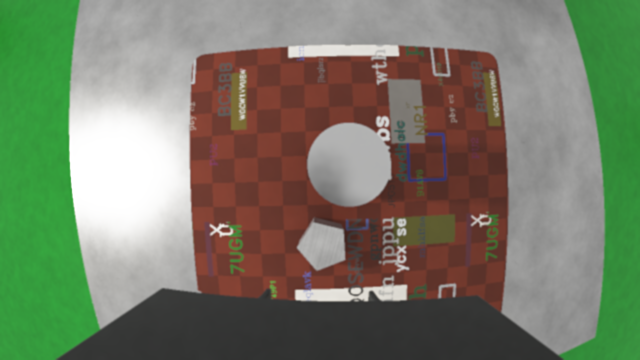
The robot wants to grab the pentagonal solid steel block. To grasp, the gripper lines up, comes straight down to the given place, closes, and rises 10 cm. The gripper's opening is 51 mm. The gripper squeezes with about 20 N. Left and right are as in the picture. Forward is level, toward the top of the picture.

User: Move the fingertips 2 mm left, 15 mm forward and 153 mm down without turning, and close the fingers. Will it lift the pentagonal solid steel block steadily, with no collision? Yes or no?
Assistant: Yes

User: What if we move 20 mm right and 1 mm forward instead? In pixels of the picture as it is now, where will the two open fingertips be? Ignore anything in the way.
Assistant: (308, 296) and (404, 295)

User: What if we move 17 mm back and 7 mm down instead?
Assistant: (274, 320) and (365, 322)
